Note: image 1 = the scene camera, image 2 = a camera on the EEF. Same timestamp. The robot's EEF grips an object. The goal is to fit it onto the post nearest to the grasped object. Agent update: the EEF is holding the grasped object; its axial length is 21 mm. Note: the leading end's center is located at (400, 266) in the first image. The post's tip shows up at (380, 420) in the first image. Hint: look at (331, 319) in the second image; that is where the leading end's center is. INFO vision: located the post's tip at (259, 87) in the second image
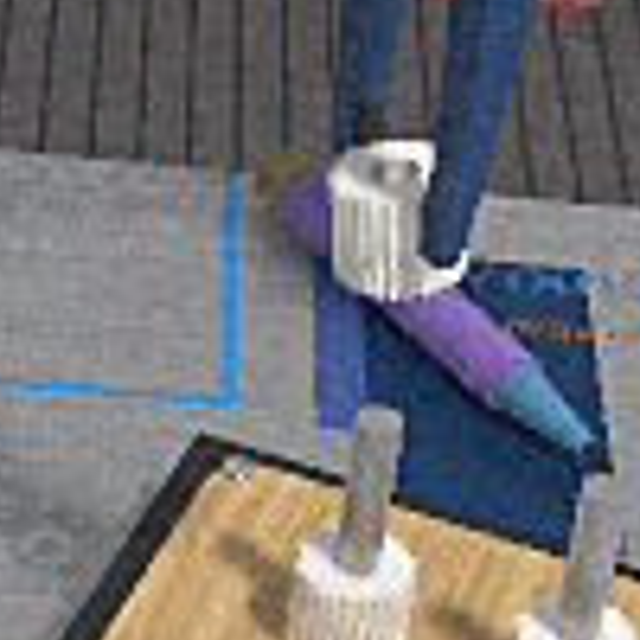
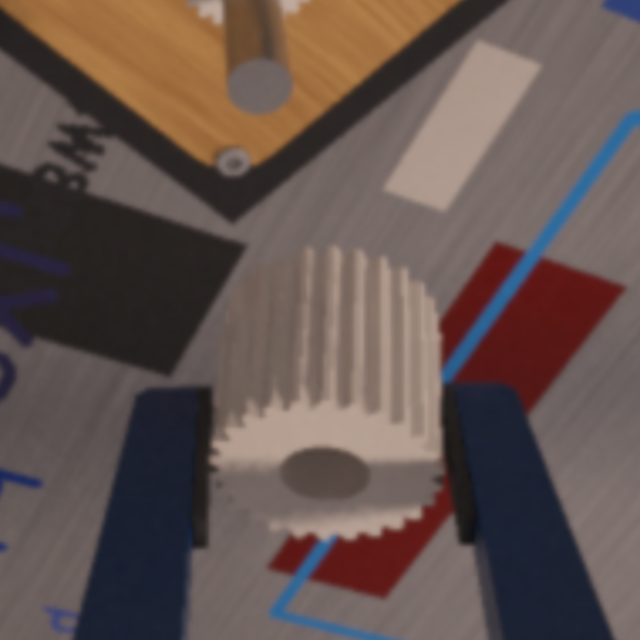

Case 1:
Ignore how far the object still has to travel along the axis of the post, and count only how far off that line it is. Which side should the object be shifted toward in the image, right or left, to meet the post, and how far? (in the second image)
Left, 5.7 mm
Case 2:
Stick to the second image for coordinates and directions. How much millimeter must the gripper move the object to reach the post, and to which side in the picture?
5.7 mm to the left
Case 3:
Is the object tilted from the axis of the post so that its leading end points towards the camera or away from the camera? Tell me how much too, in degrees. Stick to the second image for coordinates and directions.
towards, 6 degrees
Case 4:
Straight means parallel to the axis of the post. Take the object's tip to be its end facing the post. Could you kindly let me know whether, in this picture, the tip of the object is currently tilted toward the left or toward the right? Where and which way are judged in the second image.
The tip is tilted toward the right.
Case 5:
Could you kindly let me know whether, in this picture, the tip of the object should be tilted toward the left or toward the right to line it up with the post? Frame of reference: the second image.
The tip should be tilted toward the left.
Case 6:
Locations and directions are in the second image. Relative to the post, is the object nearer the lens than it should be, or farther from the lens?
Farther
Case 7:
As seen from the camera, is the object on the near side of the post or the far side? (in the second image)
far
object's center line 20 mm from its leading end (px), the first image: (396, 175)
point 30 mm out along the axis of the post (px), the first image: (399, 299)
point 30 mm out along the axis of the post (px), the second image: (272, 218)
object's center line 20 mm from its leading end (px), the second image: (325, 465)
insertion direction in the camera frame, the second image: [-0.06, -0.50, 0.87]
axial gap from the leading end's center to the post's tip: 43.0 mm
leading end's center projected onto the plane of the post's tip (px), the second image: (301, 114)
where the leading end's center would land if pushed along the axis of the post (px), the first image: (371, 442)
